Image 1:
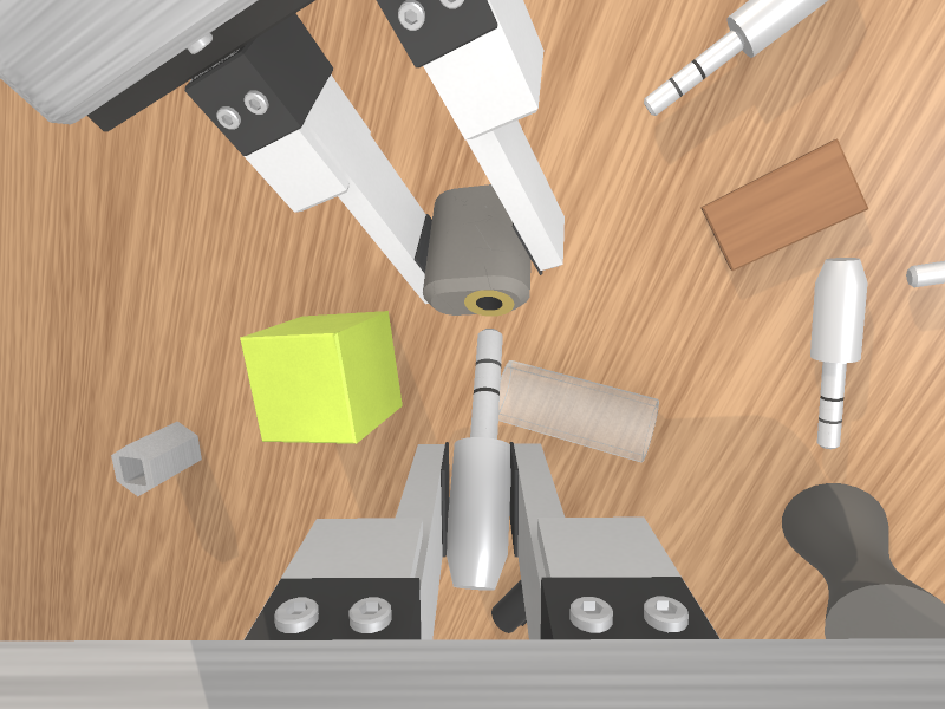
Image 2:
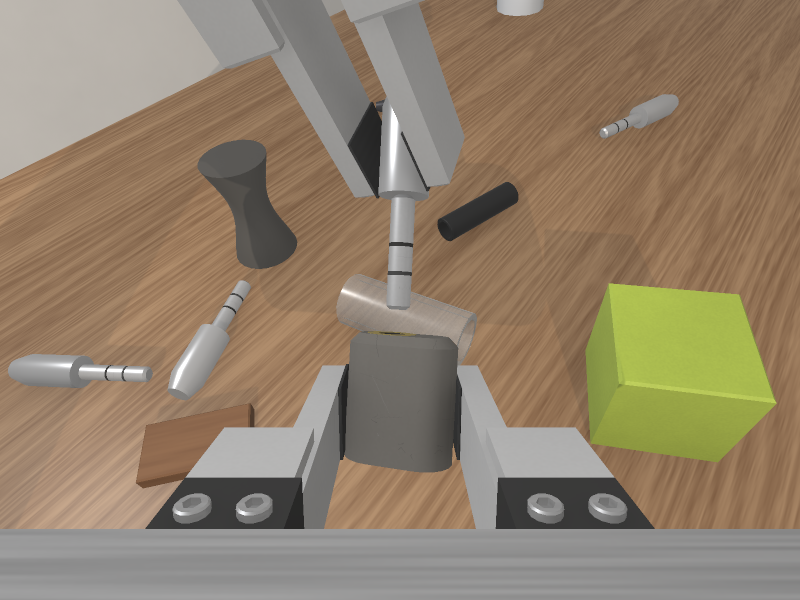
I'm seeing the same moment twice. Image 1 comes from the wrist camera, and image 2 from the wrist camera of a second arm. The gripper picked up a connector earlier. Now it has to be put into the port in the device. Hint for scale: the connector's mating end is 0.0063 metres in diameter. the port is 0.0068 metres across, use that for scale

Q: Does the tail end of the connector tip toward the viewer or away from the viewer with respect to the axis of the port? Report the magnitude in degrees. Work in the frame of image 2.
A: 0°
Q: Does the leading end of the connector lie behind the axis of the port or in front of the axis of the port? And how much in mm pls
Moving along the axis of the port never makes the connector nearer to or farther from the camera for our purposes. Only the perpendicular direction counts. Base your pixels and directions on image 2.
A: behind, 3.8 mm
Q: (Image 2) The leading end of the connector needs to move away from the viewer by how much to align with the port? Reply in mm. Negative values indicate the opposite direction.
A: -3.8
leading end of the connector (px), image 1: [490, 332]
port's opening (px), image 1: [489, 303]
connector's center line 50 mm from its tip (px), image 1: [477, 536]
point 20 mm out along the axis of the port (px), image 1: [484, 375]
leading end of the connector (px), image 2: [398, 309]
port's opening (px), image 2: [391, 333]
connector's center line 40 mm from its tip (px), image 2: [405, 158]
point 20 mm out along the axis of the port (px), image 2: [396, 255]
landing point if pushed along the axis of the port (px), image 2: [396, 332]
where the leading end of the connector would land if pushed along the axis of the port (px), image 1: [491, 311]
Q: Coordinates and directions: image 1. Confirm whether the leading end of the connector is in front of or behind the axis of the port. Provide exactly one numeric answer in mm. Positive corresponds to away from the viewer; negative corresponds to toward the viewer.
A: 3.9
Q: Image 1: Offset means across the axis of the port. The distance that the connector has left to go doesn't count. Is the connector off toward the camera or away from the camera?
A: away from the camera
